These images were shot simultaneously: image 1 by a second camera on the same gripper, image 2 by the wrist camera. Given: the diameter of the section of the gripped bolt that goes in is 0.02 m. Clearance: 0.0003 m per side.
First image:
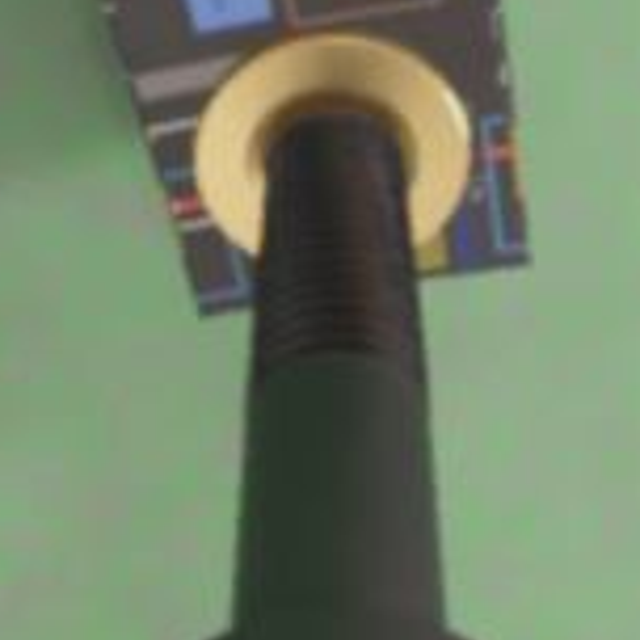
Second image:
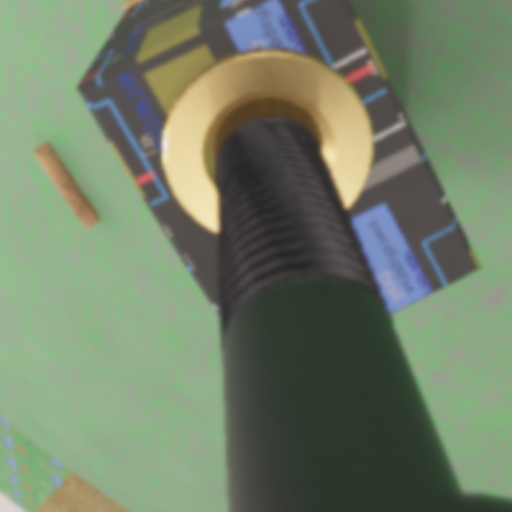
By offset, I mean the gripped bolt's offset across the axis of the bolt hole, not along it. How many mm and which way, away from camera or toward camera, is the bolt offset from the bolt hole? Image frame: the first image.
0.8 mm toward the camera.
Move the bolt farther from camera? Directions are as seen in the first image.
Yes
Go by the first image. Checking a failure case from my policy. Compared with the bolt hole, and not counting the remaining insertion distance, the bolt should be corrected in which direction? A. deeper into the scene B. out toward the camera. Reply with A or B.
A
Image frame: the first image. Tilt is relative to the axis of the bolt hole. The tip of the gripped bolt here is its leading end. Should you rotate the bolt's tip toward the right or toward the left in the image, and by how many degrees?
Toward the left, 2°
